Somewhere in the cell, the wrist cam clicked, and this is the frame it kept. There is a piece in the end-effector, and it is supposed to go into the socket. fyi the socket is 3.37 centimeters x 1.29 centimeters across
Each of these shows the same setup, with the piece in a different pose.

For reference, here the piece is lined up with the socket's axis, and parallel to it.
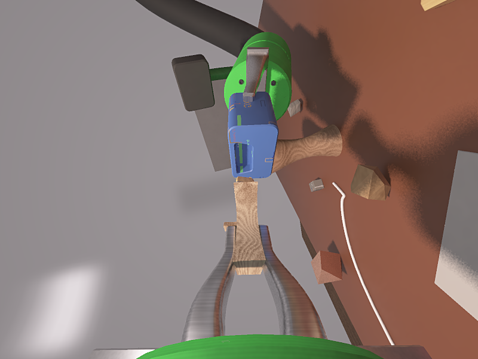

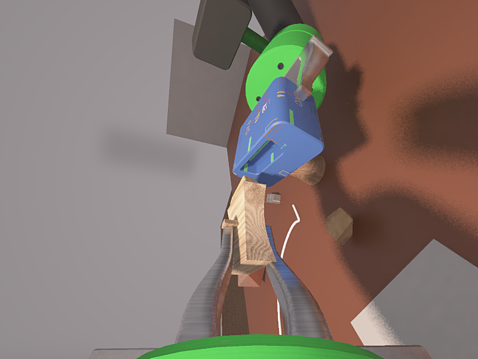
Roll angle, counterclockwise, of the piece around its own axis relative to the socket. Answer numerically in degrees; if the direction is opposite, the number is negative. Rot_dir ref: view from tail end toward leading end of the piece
10.5
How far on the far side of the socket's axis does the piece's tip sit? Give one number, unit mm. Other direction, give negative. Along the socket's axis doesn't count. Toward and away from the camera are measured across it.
17.7
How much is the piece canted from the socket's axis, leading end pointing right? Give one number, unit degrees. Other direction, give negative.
-8.1

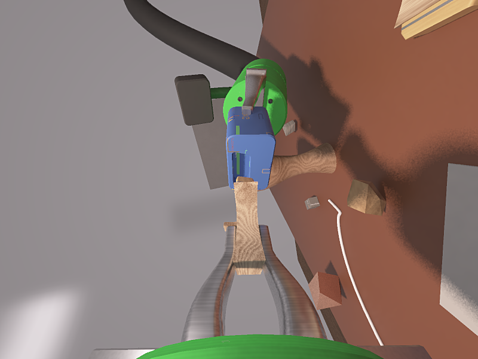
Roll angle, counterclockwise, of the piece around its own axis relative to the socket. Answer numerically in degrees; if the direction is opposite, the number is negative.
2.3
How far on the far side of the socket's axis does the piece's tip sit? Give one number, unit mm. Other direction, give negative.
-2.3
